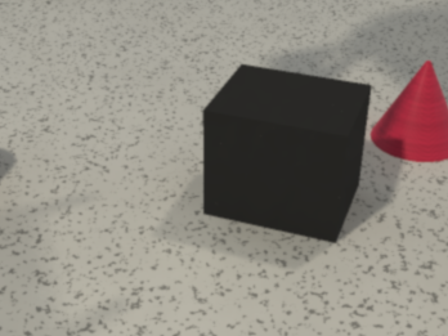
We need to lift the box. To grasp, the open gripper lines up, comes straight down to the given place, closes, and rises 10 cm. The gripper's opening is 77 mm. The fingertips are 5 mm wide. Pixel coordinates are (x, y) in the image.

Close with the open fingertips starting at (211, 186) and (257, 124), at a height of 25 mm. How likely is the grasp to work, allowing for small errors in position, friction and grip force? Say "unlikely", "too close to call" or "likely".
likely
